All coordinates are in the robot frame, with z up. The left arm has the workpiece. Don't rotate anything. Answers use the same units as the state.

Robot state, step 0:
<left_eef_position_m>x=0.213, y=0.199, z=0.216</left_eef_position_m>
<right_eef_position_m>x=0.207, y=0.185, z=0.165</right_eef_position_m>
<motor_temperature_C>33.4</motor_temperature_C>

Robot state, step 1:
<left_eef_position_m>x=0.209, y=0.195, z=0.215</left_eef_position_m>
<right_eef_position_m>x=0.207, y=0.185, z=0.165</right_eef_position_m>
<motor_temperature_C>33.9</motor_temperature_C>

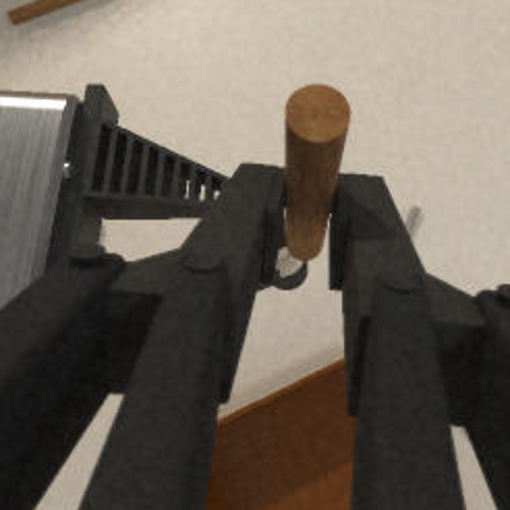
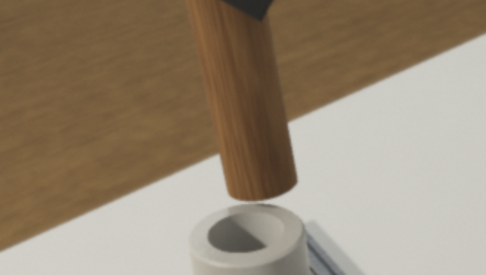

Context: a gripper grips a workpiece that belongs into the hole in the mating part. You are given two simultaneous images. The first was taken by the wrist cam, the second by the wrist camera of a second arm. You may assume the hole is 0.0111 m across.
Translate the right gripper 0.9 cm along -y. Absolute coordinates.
x=0.207, y=0.176, z=0.165

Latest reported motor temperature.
33.9 C
